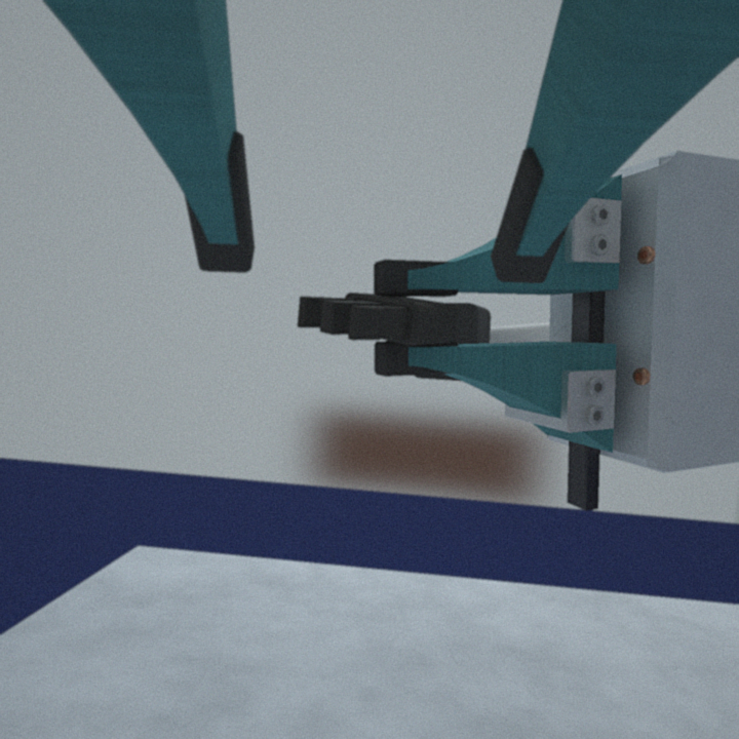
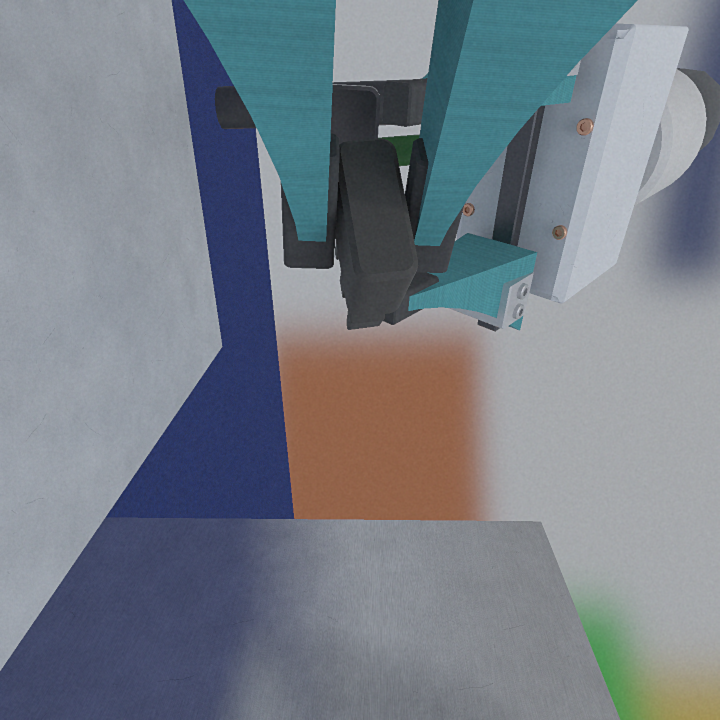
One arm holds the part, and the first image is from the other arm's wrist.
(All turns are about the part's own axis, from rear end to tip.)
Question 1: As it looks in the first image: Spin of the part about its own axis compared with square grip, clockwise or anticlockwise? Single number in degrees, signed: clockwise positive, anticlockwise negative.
+9
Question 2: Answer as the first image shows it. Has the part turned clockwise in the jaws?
Yes
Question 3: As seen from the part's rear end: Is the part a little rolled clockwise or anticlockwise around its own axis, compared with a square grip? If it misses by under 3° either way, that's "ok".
Anticlockwise
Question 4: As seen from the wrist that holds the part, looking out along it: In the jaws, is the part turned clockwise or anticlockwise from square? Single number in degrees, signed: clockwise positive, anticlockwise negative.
-9
